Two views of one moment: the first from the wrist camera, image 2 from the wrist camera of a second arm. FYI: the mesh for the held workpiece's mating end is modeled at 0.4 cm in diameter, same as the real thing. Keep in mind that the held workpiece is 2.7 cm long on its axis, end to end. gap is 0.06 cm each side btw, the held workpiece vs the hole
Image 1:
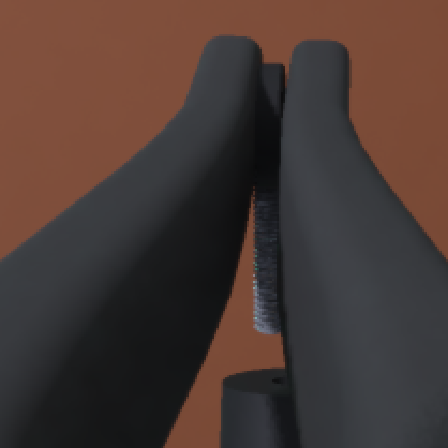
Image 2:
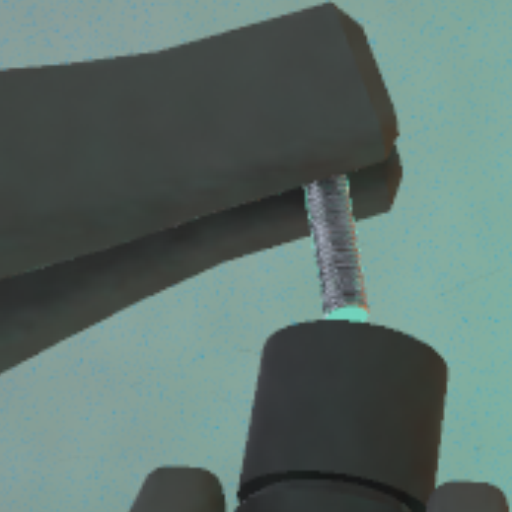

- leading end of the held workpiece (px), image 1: (273,326)
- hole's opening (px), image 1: (297,380)
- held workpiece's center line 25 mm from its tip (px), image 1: (271,83)
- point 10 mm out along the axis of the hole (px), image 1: (299,278)
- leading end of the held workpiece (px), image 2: (346,317)
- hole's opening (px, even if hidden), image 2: (355,363)
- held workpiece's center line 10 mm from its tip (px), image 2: (331,219)
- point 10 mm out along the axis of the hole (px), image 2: (371,258)
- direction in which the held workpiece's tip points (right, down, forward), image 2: [0.17, 0.86, -0.49]
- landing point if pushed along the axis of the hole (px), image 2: (337,375)
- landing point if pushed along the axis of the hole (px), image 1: (272,383)

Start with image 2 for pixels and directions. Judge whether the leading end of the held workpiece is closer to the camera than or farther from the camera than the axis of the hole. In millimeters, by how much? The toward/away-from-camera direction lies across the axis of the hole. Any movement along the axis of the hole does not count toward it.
farther, 2.7 mm

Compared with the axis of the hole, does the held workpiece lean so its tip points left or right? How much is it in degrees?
right, 15°

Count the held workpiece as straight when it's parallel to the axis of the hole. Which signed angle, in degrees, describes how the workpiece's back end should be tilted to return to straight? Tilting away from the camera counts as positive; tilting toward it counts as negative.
-3°

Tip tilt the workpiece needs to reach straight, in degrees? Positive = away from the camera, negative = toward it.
+3°
